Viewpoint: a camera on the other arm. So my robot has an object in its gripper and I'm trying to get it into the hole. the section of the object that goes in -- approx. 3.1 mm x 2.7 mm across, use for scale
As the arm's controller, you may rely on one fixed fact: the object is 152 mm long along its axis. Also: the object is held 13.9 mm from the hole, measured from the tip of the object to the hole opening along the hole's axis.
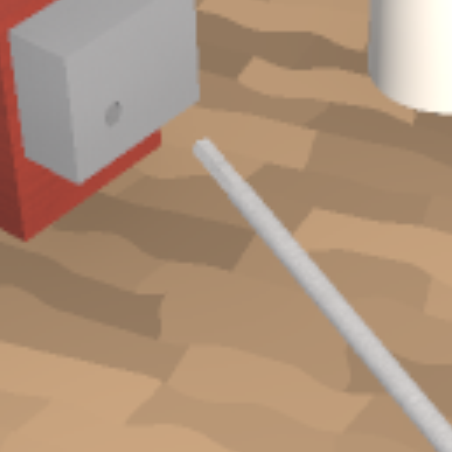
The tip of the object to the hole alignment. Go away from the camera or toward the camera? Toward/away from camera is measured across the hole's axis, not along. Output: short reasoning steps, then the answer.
Tip at (201, 146), hole at (113, 114)
Gap along the axis ≈ 13.9 mm
Pushed straight in, it lands at (123, 107)
Its miss has a component of 6.6 px away from the camera
Scale that way ≈ 4.39 px/mm
Offset = 6.6 / 4.39 = 1.5 mm
Answer: Toward

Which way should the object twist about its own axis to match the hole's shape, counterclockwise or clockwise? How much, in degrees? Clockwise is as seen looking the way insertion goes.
Unclear from this view: somewhere between 31 degrees clockwise and 29 degrees counterclockwise. I'd look again from closer, or from another side.

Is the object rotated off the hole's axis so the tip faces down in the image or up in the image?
Up

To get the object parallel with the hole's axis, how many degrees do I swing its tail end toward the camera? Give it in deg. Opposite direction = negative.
-14
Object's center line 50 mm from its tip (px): (399, 384)
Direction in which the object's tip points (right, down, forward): [-0.50, -0.68, 0.54]
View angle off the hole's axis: 54 degrees
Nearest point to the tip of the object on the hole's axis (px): (191, 154)
